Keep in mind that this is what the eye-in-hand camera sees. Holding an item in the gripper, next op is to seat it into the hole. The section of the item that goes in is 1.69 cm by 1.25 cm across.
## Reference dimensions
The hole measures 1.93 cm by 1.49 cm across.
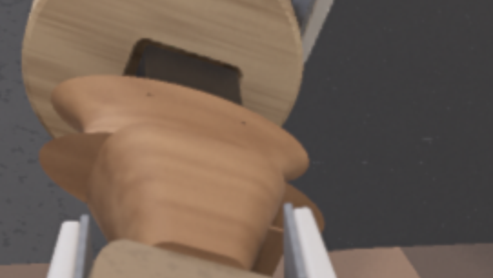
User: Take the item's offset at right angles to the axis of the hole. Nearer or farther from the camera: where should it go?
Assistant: farther

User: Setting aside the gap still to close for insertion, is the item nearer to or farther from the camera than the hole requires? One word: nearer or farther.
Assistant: nearer

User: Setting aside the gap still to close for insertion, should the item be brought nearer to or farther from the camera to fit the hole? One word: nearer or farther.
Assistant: farther

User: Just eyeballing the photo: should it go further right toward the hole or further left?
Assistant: It should go further left.
